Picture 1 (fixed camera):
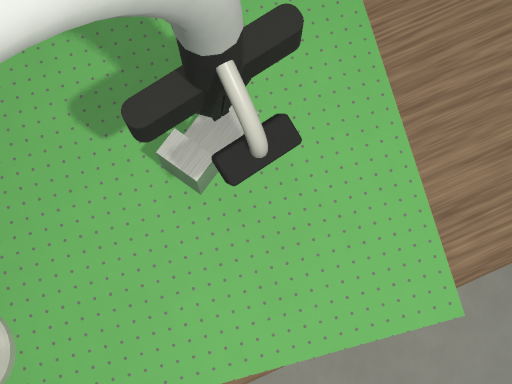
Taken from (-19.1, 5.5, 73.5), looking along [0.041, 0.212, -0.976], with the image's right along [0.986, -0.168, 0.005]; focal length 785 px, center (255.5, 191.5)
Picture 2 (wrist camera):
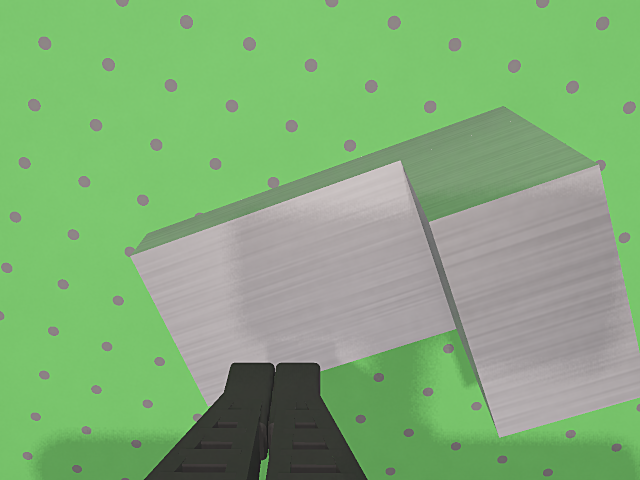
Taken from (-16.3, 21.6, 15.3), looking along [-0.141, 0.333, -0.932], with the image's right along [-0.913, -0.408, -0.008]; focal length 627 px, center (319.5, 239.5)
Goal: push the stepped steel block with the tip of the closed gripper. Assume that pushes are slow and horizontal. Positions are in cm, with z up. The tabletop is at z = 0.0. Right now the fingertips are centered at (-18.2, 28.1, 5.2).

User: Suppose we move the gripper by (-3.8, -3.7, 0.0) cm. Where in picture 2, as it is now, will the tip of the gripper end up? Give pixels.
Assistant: (553, 294)

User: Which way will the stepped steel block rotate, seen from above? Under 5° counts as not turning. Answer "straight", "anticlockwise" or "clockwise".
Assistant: straight

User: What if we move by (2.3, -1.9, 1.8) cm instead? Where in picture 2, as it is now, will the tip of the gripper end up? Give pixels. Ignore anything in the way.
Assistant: (173, 291)
